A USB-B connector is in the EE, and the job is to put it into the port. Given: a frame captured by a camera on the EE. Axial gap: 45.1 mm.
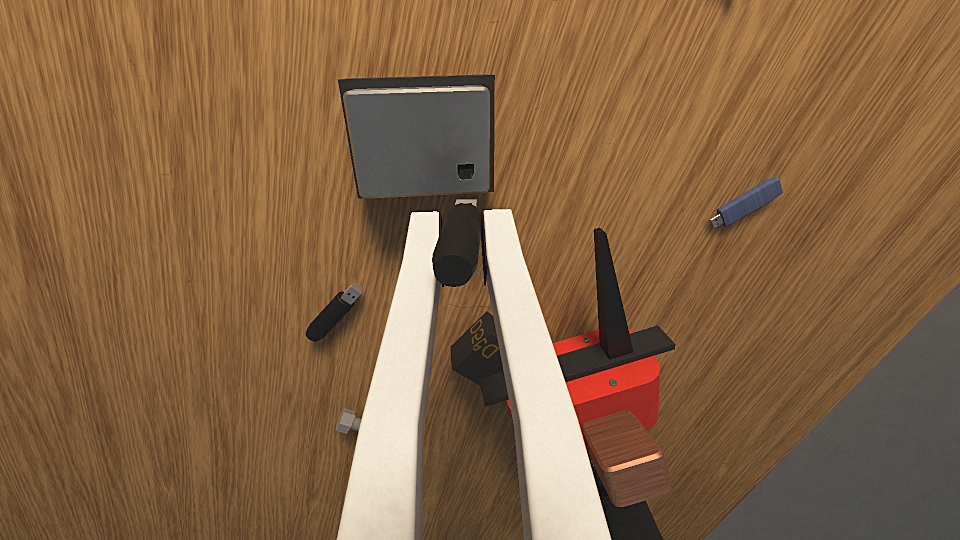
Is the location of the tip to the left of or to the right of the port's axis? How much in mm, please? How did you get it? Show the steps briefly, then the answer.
Tip at [466, 208], port at [465, 171]
Gap along the axis ≈ 45.1 mm
Pushed straight in, it lands at [460, 178]
Its miss has a component of 6.9 px to the left
Scale that way ≈ 1.98 px/mm
Offset = 6.9 / 1.98 = 3.5 mm
So: 3.5 mm left

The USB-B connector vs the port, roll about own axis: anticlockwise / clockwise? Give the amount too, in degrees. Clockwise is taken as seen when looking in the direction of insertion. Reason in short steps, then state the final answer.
Across its tip, its midline runs from [456, 208] to [476, 208]
Matched to the port, that would run from [456, 208] to [476, 208]
So it's rolled about 0°
So: 0 degrees

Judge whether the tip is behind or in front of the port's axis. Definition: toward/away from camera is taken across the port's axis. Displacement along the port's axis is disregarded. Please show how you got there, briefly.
Tip at [466, 208], port at [465, 171]
Gap along the axis ≈ 45.1 mm
Pushed straight in, it lands at [460, 178]
Its miss has a component of 4.8 px away from the viewer
Scale that way ≈ 1.97 px/mm
Offset = 4.8 / 1.97 = 2.4 mm
So: behind

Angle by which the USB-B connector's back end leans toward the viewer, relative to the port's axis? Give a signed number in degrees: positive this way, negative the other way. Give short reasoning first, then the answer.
Tip at [466, 208]
50 mm back along its center line: [453, 267]
If it were straight, that would be at [480, 268]
The difference has a component of 6.4 px toward the viewer
At about 3.13 px/mm, that's 6.4 / 3.13 = 2.0 mm
Its back end leans asin(2.0 / 50) = 2° that way, so its tip points away from the viewer
So: 2

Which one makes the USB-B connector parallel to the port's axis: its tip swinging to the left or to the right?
left

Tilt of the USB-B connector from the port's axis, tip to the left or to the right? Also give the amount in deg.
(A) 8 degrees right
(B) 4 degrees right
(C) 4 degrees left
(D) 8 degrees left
A
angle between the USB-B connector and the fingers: 33 degrees
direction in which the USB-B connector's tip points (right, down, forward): [0.07, -0.46, 0.88]
